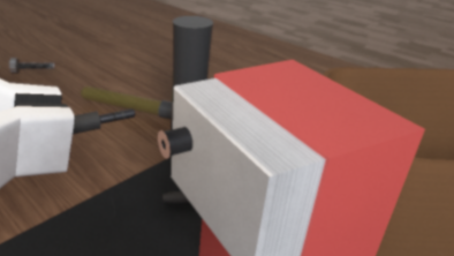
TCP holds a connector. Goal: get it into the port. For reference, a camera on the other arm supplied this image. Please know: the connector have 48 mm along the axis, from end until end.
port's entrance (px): x=163, y=144
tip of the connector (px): x=134, y=112
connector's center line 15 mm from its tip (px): x=96, y=120
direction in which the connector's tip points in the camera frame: [0.94, -0.19, 0.27]

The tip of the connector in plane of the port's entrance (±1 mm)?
yes
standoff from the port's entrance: 0.3 mm
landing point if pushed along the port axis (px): x=134, y=112
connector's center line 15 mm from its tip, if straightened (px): x=97, y=120

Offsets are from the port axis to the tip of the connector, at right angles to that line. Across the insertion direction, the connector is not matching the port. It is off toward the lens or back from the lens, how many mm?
Back from the lens, 23.0 mm.

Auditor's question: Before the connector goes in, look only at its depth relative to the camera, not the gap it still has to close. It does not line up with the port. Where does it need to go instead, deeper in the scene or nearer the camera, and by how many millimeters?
Nearer the camera, 23.0 mm

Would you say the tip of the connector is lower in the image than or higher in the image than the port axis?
higher

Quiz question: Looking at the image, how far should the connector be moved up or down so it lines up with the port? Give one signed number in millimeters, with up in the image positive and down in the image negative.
-13.4 mm

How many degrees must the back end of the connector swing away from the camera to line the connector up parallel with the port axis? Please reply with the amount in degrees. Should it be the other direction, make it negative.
-5.3

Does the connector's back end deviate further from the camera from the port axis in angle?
yes

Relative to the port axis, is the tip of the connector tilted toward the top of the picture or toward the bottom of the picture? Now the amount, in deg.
down, 0.7 deg
